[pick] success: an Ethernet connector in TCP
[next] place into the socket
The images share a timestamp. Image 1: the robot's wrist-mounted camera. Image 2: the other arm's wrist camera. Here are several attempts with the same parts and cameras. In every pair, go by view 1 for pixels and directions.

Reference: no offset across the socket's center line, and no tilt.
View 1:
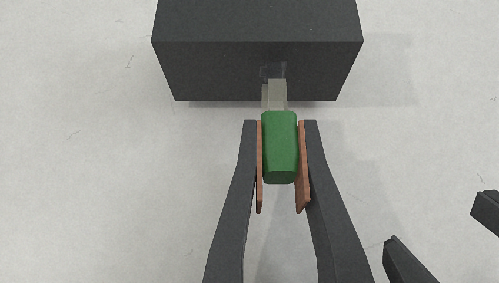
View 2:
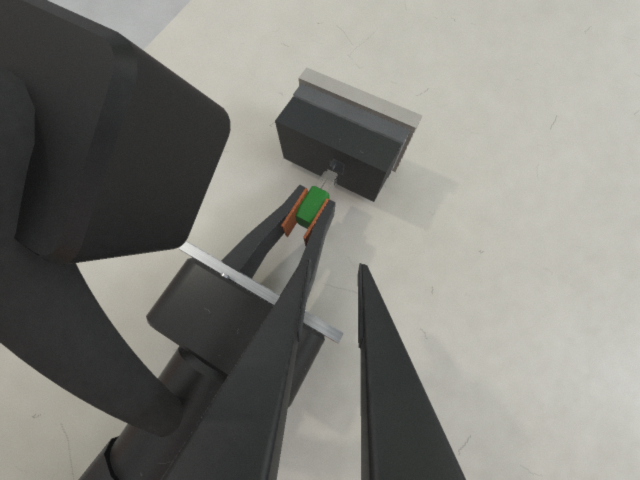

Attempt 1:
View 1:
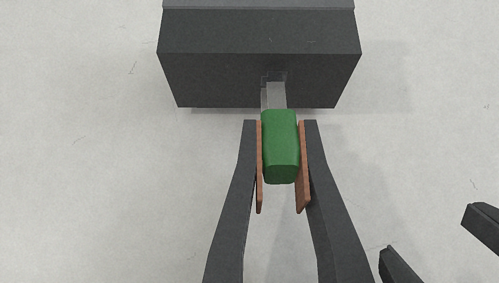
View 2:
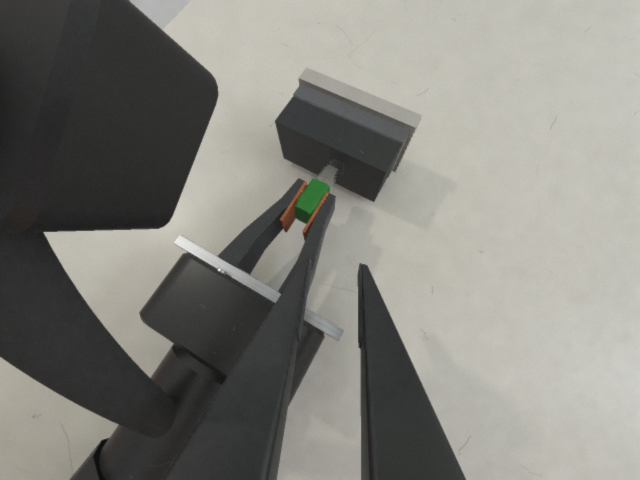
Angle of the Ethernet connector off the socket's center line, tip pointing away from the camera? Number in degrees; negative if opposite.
8

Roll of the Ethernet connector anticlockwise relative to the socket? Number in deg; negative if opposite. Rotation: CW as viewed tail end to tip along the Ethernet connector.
1

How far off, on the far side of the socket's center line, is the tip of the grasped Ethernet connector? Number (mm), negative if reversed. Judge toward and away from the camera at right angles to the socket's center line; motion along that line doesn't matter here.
-2.2
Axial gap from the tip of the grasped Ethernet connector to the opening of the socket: 6.5 mm

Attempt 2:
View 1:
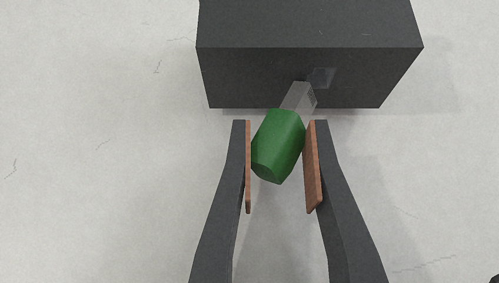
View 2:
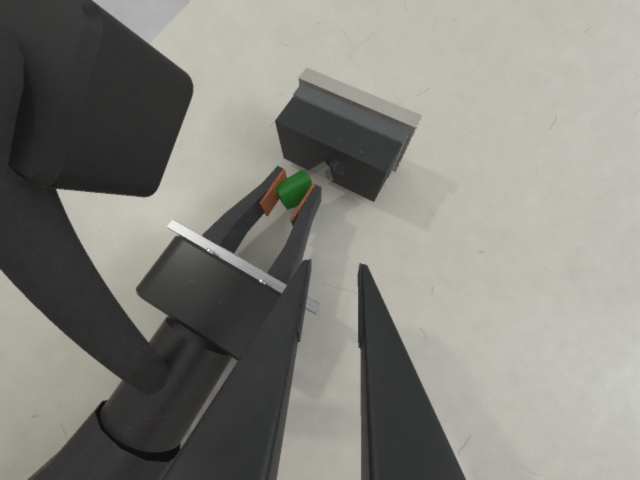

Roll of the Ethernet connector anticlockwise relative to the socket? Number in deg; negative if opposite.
27

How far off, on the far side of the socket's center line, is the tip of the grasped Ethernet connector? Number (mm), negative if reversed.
2.8
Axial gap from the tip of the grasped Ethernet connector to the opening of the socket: 2.8 mm

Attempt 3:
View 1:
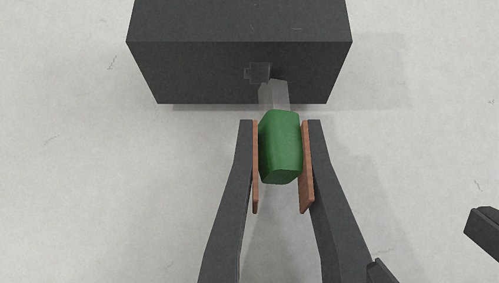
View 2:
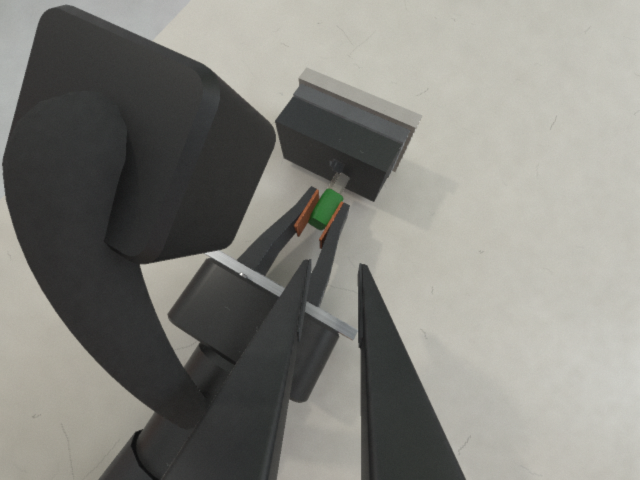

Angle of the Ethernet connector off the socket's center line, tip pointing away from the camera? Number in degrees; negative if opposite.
1

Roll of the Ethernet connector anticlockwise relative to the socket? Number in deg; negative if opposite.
-17

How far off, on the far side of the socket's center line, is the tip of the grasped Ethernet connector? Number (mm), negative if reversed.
5.9
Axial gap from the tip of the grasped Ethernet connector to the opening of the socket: 2.7 mm
